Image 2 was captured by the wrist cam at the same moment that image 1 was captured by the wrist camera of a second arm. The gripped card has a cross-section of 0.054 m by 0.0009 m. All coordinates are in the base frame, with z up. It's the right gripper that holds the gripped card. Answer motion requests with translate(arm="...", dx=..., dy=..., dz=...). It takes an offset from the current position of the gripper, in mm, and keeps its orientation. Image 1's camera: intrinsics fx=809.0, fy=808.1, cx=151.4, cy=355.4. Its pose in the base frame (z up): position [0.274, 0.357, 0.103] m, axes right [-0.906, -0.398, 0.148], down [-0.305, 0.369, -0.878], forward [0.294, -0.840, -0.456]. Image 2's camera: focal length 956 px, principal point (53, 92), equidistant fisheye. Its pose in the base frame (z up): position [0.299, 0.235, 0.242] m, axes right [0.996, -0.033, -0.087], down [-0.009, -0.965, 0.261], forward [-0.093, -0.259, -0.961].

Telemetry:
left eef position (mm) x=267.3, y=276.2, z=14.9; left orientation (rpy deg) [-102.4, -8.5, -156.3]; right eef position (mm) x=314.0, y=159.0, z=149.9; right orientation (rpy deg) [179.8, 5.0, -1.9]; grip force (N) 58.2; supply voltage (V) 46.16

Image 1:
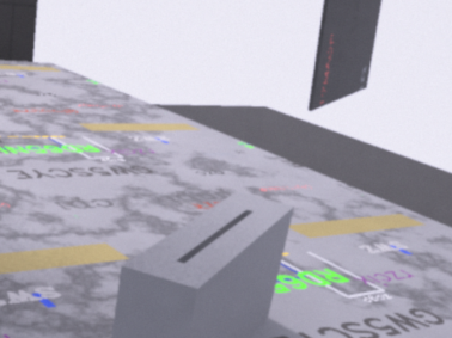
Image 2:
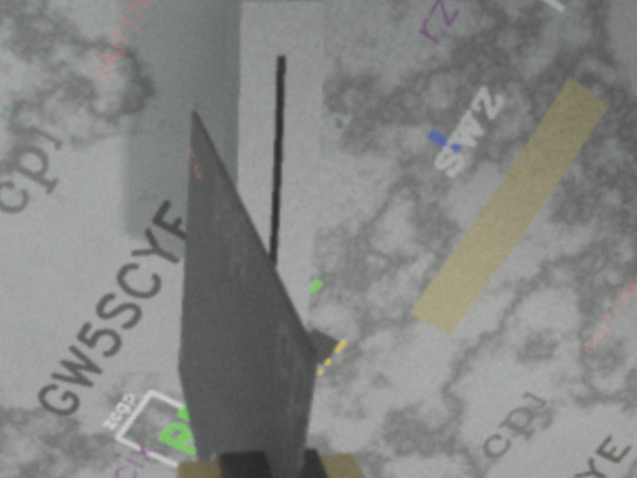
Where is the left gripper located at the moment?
x=267.3, y=276.2, z=14.9
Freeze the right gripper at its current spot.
translate(arm="right", dx=0.0, dy=0.0, dz=0.0)
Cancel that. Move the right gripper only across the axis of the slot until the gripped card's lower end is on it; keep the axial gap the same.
translate(arm="right", dx=22.4, dy=0.3, dz=0.0)
